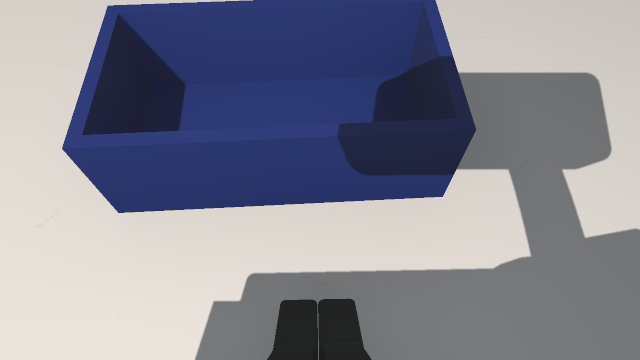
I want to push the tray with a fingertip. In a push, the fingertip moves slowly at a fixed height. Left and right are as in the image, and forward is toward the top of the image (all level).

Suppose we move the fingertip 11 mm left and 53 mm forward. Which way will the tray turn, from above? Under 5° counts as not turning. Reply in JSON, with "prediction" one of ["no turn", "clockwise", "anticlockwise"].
{"prediction": "no turn"}

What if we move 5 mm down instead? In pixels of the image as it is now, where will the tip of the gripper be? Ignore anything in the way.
[318, 321]

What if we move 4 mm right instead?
[332, 316]

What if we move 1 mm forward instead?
[317, 312]
